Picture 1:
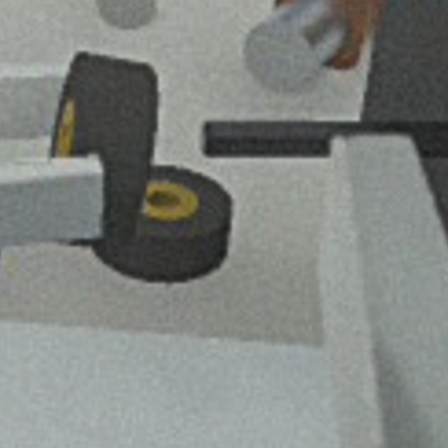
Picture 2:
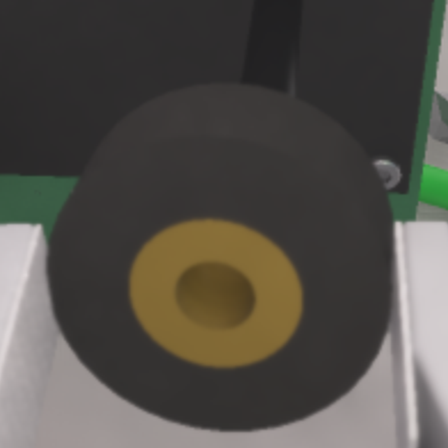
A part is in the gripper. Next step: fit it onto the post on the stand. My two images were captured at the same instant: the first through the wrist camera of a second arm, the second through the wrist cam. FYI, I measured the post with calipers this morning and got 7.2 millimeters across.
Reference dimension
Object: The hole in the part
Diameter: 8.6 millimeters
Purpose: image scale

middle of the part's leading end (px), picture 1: [135, 159]
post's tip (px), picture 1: [202, 138]
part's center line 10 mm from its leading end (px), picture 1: [85, 150]
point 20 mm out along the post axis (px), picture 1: [99, 138]
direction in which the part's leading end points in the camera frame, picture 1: [0.97, 0.15, 0.20]
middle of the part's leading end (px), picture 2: [234, 228]
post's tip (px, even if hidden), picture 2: [263, 130]
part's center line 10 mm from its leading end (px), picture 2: [221, 274]
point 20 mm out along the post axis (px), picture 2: [252, 232]
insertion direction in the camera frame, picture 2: [0.02, -0.70, 0.72]
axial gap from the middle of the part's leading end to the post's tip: 12.2 mm
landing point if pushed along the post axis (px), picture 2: [242, 168]
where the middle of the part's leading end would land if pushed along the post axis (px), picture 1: [197, 159]
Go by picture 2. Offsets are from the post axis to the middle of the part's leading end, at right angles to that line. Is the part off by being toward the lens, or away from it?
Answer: Away from the lens, 6.0 mm.
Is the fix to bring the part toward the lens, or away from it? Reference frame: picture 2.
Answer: Toward the lens, 6.0 mm.
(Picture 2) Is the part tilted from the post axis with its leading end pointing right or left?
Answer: right
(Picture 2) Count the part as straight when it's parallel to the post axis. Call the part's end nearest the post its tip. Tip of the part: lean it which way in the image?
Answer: Left
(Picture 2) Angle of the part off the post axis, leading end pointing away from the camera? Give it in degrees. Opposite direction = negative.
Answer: 9
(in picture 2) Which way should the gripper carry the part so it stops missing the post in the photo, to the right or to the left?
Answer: It should carry it to the right.
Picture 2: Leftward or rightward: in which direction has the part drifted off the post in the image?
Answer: Leftward
